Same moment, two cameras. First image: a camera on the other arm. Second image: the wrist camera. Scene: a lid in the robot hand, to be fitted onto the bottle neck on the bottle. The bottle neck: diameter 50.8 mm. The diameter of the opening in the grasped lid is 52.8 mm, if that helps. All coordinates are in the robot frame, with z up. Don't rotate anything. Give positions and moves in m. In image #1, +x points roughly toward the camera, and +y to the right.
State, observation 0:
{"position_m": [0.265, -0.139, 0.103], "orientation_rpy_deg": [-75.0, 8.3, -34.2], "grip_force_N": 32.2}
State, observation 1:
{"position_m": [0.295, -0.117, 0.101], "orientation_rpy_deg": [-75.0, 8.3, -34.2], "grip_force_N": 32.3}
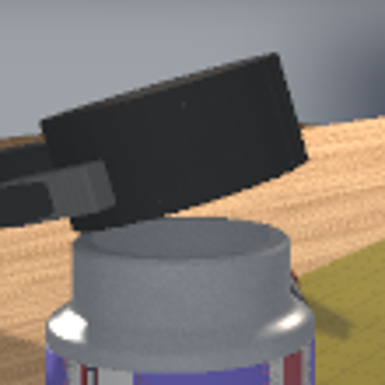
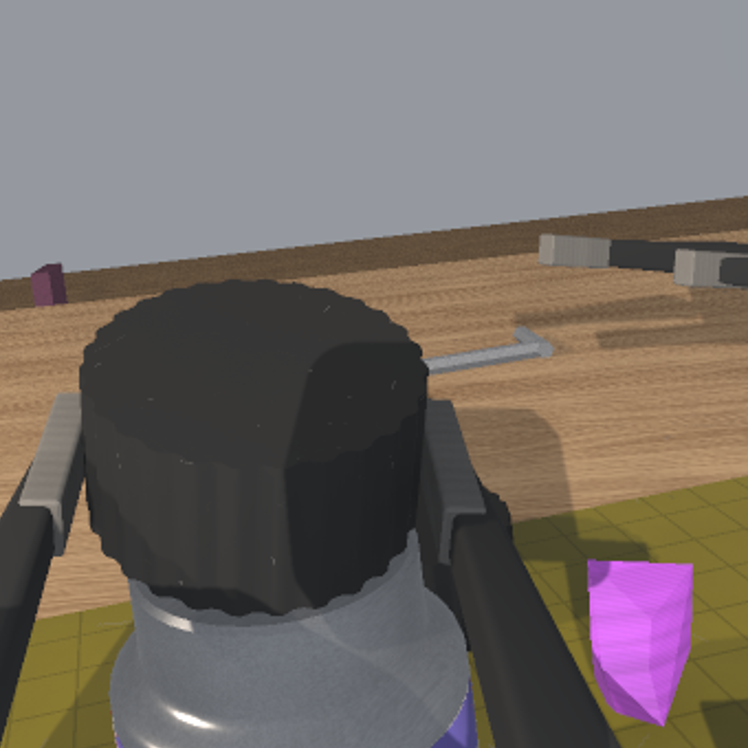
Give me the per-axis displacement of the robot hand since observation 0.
[0.030, 0.022, -0.002]
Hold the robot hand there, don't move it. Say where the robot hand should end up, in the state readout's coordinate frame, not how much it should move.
[0.295, -0.117, 0.101]
